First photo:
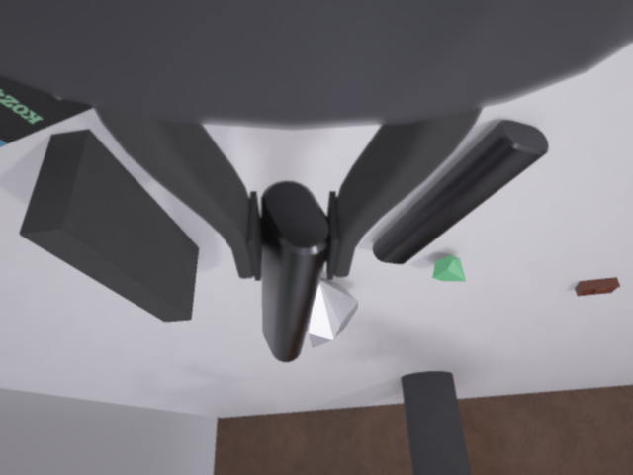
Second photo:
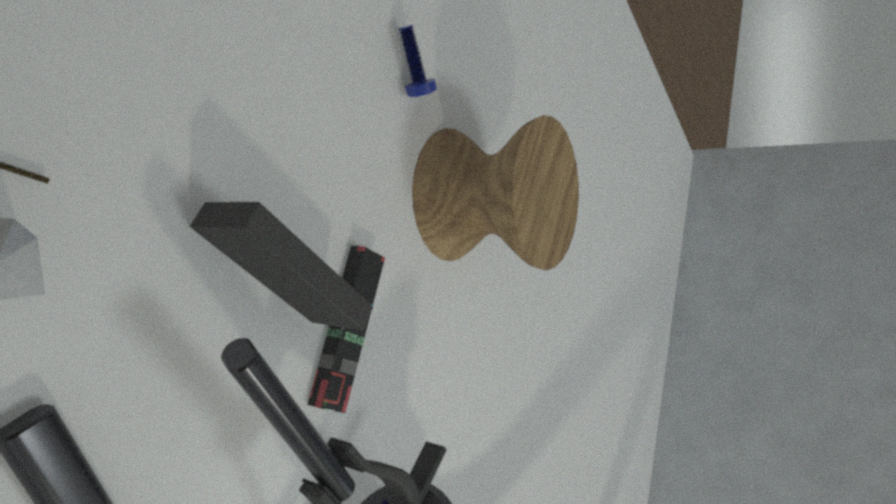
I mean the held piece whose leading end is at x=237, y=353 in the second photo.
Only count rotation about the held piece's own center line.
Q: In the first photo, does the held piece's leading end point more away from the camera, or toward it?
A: away
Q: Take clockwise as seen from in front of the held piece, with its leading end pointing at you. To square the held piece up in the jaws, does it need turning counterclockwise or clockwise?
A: counterclockwise
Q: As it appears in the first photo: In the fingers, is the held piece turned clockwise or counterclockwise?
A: counterclockwise
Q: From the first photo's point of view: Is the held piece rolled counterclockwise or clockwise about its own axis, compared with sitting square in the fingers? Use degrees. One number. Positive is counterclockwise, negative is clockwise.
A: 26
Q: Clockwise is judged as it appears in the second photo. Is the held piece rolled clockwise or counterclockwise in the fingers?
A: clockwise
